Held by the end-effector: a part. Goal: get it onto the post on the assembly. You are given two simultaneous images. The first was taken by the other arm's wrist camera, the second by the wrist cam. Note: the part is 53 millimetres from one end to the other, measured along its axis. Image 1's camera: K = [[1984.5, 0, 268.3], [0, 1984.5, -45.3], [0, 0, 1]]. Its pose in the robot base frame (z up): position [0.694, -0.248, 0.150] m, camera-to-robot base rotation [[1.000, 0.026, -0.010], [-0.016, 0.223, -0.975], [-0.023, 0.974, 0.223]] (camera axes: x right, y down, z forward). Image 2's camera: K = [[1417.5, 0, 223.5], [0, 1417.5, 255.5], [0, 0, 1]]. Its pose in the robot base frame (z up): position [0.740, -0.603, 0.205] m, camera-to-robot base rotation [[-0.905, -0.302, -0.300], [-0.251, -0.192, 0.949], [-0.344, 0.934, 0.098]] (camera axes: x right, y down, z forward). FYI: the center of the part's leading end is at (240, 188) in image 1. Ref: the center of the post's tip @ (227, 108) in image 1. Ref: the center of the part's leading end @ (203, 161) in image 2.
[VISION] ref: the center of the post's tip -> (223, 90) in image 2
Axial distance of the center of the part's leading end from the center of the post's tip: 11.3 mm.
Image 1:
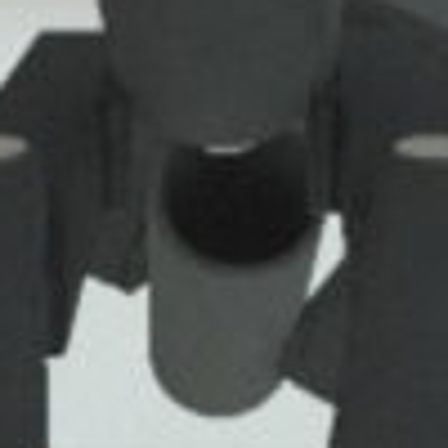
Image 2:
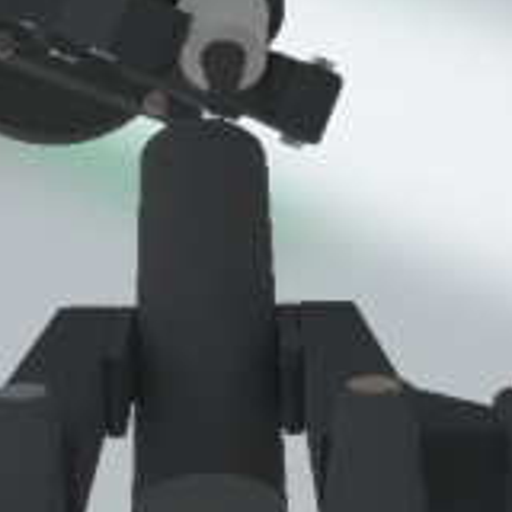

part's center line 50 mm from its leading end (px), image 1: (221, 339)
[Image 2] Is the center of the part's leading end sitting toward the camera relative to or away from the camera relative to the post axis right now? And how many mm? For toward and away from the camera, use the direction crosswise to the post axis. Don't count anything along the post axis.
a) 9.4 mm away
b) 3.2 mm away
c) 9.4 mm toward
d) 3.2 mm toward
b
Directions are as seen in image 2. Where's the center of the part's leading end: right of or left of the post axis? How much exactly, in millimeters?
left, 2.8 mm
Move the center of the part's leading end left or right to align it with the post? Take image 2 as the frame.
right
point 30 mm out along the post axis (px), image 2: (225, 240)
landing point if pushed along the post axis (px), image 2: (203, 109)
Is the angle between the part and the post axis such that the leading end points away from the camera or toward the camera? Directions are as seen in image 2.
toward
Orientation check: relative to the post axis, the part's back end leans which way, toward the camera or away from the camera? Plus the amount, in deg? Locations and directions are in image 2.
away, 5.8°
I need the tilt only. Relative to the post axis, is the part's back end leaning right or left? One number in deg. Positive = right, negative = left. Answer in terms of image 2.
0.8
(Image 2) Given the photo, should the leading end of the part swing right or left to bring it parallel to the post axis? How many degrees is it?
right, 0.8°
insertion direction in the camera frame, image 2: [-0.01, -0.69, 0.72]
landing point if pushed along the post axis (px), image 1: (238, 154)
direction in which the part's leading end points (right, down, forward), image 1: [0.06, -0.45, -0.89]
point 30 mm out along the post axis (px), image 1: (233, 197)
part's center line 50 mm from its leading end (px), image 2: (209, 489)
